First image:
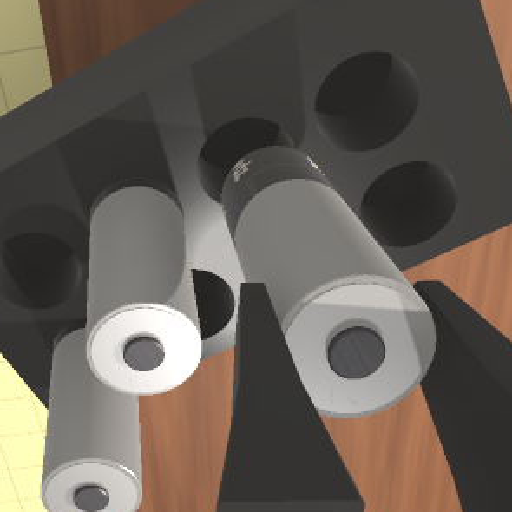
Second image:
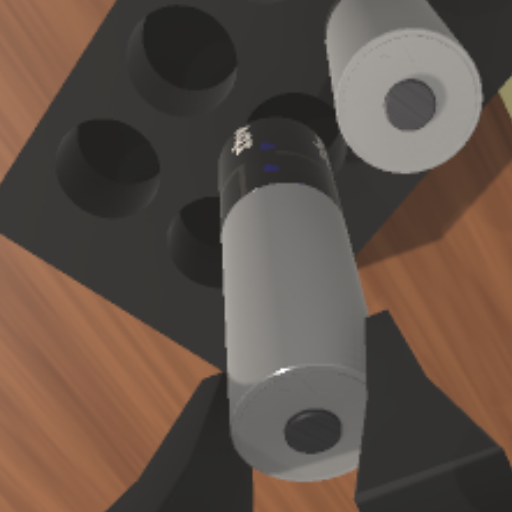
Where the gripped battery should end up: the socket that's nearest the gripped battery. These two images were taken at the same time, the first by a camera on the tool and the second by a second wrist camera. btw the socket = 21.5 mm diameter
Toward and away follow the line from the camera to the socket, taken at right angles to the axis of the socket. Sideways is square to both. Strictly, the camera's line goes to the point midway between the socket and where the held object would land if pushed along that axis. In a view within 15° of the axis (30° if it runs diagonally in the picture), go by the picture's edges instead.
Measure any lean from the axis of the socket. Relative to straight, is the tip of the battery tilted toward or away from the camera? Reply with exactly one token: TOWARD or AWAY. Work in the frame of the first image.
AWAY
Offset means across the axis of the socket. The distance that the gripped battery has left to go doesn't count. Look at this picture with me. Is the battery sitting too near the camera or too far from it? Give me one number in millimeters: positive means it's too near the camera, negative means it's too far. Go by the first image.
-2.5 mm
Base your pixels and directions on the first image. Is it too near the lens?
No
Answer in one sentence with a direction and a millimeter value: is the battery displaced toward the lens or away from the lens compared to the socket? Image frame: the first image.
It is displaced 2.5 mm away from the lens.
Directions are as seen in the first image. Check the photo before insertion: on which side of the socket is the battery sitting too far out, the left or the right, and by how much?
The right, 3.0 mm
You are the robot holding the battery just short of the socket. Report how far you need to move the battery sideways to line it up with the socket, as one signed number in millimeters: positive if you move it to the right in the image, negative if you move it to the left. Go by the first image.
-3.0 mm
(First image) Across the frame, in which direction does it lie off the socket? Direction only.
right
